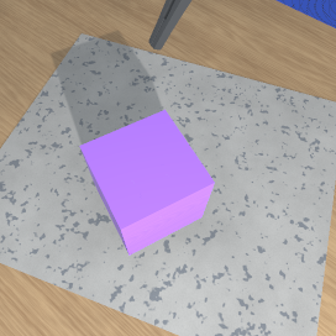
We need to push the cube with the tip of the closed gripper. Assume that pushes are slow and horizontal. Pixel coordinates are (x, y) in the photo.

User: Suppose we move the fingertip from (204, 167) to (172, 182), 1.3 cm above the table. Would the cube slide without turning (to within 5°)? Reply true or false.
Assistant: true
